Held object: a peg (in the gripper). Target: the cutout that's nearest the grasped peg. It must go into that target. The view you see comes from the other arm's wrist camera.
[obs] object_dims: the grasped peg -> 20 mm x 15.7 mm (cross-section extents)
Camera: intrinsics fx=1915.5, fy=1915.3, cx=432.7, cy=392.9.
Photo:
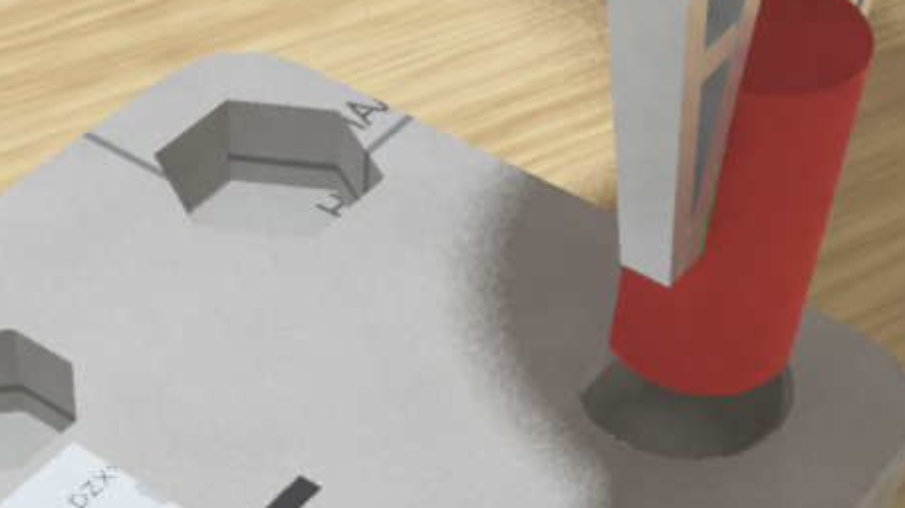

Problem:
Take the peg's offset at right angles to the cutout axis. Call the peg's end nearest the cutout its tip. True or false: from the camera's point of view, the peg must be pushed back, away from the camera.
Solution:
True
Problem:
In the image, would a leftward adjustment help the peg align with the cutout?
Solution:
Yes
